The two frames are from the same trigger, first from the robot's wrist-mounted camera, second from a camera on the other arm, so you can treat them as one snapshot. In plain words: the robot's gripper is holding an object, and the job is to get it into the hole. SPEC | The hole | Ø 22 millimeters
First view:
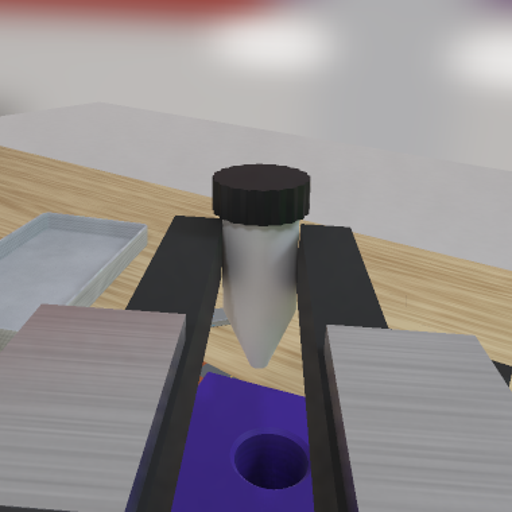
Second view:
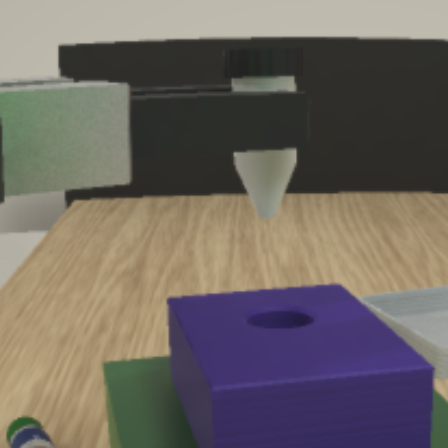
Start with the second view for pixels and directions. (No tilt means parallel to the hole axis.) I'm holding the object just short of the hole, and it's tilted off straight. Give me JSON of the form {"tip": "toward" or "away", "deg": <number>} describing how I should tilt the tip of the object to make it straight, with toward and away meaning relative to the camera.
{"tip": "away", "deg": 2}
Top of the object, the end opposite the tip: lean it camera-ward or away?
Camera-ward
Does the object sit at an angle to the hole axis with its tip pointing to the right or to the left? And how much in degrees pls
right, 1°
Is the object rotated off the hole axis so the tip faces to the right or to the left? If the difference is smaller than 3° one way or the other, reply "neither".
neither
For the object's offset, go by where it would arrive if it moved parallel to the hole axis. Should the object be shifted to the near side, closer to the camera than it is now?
Yes
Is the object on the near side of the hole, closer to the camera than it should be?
No
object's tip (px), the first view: (258, 363)
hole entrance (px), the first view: (271, 456)
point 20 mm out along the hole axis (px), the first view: (276, 399)
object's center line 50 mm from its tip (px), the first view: (261, 191)
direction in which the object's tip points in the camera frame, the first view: [-0.01, 0.96, 0.29]
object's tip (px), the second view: (267, 217)
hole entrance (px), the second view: (280, 316)
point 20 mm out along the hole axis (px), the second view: (279, 257)
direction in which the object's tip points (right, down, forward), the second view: [0.01, 0.93, 0.36]
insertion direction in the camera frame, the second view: [-0.01, 0.92, 0.39]
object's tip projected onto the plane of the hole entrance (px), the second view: (268, 313)
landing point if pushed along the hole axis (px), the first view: (252, 458)
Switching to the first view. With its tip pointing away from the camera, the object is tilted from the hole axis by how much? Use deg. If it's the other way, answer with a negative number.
0
